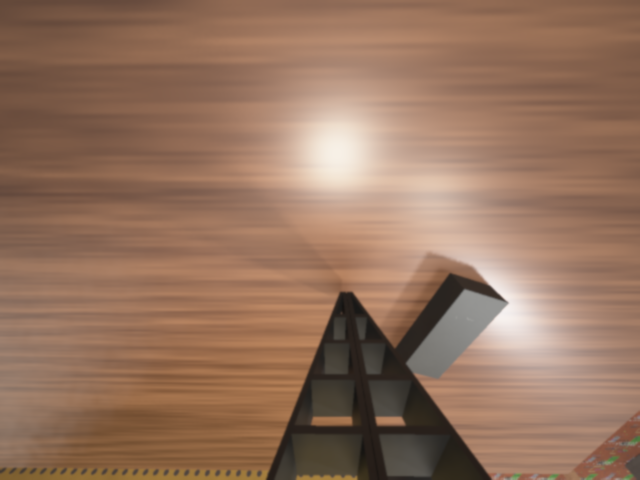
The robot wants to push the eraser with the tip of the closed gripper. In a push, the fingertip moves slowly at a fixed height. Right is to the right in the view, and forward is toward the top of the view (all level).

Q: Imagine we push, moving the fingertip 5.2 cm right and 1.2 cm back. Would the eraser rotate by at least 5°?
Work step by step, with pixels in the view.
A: The push goes from (345, 300) to (452, 320).
In the view, it goes mostly right.
The center of mass is at (443, 329).
The push's line passes above the center of mass.
Pushing right, above the center of mass, turns it clockwise.
Answer: Yes.
